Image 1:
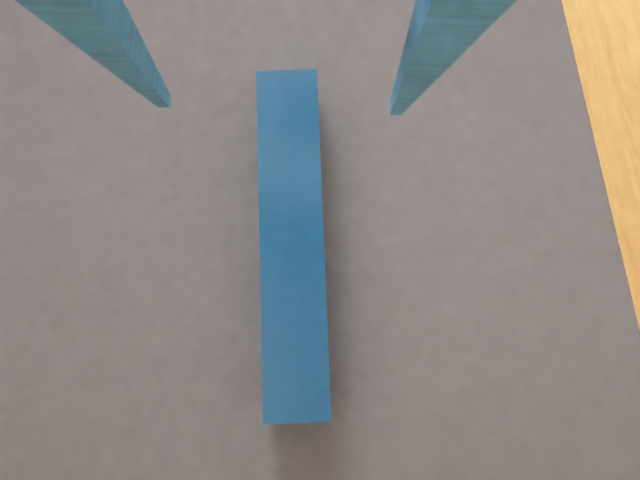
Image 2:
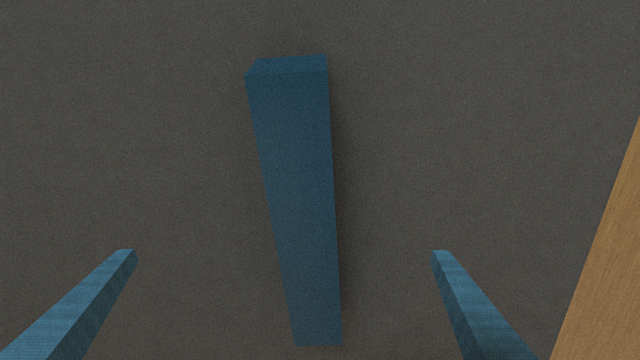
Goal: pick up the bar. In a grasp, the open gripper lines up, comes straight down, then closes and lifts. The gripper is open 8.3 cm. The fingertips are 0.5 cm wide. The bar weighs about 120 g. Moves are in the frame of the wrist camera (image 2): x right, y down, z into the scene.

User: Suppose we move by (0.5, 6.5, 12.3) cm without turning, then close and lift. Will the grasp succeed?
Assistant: Yes

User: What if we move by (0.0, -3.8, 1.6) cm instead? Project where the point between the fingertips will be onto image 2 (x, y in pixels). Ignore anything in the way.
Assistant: (289, 130)

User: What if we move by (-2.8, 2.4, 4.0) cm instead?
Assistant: (225, 291)

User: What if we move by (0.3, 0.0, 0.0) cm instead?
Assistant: (293, 254)
